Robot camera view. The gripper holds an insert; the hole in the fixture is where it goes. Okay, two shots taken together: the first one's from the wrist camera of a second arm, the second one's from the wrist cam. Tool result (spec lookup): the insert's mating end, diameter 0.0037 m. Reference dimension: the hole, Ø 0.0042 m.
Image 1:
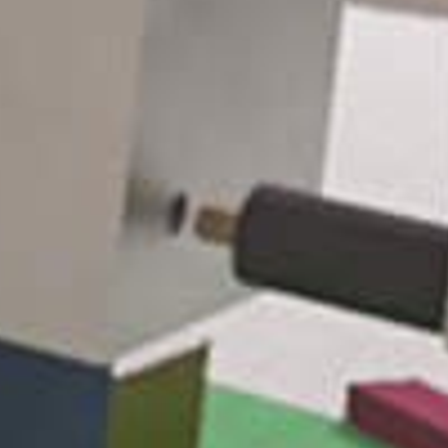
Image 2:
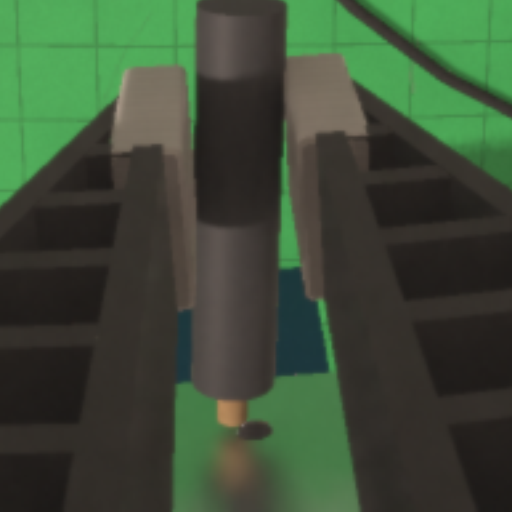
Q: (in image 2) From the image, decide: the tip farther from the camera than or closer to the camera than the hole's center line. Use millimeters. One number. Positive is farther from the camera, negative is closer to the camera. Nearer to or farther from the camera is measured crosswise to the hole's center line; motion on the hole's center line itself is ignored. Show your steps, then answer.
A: Image 2: tip at x=232, y=418, hole at x=254, y=430
Image 1: tip at x=202, y=220, hole at x=177, y=213
Let g be the gap along the axis, d the offset away from image 2's camera, and s the offset to the right in image 2
s ≈ -2.6 mm
In image 2 it looks 1.6 mm out along the axis: 0.83 g + 0.56 d + 0.01 s = 1.6
In image 1 it looks 0.1 mm across the axis (down is positive): 0.97 d + 0.24 s = 0.1
Solving: g = 1.5 mm, d = 0.7 mm
So: 0.7
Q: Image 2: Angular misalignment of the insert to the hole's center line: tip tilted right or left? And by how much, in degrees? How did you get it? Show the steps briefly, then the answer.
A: Tip at x=232, y=418
50 mm back along its center line: x=241, y=23
If it were straight, that would be at x=200, y=25
The difference has a component of 40.7 px right
At about 9.27 px/mm, that's 40.7 / 9.27 = 4.4 mm
Its rear end leans asin(4.4 / 50) = 5° that way, so its tip points left
So: left, 5°
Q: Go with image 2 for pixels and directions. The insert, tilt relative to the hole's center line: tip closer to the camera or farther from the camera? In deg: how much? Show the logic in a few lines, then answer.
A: Tip at x=232, y=418
50 mm back along its center line: x=241, y=23
If it were straight, that would be at x=200, y=25
The difference has a component of 0.0 px farther from the camera
At about 2.53 px/mm, that's 0.0 / 2.53 = 0.0 mm
Its rear end leans asin(0.0 / 50) = 0° that way
So: 0°
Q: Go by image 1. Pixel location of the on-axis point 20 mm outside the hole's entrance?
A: x=384, y=259
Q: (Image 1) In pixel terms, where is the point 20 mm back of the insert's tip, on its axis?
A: x=402, y=270
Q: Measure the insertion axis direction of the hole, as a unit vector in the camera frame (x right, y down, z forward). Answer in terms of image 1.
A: [-0.82, -0.15, 0.55]
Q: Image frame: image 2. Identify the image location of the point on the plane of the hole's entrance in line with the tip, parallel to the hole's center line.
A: x=233, y=428
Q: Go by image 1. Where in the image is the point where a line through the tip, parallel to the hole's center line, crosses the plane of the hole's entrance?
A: x=188, y=217
